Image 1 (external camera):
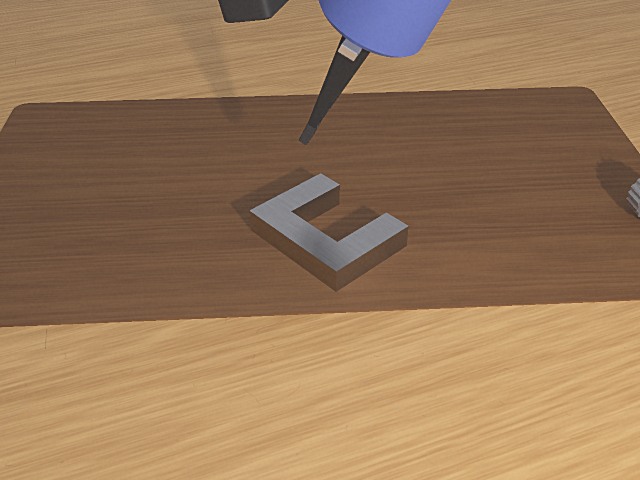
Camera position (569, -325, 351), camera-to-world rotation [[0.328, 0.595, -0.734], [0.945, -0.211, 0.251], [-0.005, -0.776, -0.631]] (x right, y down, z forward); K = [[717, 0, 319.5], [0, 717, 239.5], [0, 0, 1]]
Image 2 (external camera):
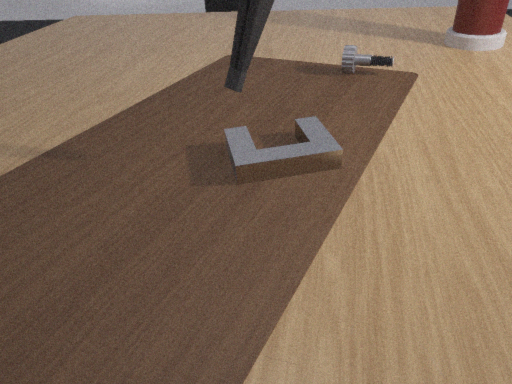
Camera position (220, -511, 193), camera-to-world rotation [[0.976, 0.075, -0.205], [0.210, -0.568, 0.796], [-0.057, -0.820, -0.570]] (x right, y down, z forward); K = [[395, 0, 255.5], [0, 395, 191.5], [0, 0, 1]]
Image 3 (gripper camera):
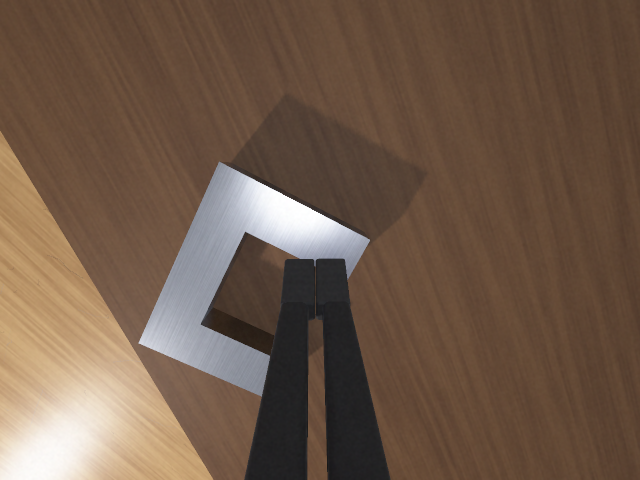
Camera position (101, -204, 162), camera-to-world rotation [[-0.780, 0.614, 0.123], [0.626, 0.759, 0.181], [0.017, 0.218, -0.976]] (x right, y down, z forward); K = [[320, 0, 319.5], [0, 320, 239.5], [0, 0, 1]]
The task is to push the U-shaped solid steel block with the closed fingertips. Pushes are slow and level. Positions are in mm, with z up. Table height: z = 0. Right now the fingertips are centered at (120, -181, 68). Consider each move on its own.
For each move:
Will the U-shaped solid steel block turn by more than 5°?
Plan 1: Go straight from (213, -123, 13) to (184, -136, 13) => Yes
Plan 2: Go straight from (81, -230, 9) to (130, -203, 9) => No
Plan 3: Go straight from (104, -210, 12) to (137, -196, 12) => No
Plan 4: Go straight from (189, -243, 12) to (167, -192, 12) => No
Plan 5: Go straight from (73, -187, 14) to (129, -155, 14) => Yes
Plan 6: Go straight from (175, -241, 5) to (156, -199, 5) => Yes
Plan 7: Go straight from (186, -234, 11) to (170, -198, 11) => No
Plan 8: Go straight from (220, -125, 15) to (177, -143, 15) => Yes
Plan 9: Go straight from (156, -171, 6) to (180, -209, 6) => No
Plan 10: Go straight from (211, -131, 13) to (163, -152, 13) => Yes
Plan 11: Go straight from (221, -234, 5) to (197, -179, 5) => Yes
